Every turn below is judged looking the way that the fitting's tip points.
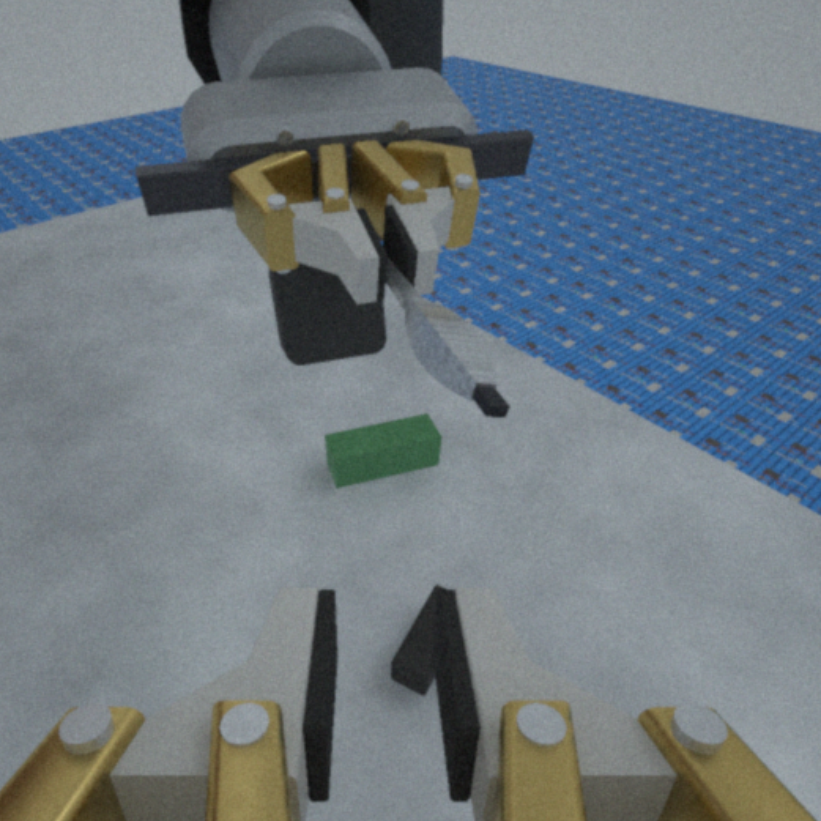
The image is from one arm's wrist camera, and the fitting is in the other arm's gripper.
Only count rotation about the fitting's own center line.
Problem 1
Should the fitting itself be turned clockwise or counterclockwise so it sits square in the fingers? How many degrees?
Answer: Clockwise, 16 deg

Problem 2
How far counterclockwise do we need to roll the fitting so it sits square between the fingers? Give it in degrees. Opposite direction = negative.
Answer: -16
